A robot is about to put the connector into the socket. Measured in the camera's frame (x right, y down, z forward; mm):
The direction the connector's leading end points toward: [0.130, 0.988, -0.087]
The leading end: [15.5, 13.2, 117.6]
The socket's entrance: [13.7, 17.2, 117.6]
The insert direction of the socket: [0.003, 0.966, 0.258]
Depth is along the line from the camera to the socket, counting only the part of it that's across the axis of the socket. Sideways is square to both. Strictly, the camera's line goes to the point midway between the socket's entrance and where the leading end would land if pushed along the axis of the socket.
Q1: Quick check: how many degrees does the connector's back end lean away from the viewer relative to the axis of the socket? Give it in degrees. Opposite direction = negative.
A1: 19
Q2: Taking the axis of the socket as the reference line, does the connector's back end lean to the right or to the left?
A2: Left
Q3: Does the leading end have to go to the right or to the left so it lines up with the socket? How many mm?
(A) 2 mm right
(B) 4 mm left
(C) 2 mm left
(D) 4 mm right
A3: C
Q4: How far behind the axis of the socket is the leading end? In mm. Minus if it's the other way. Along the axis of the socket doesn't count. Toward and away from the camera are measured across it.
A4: 1
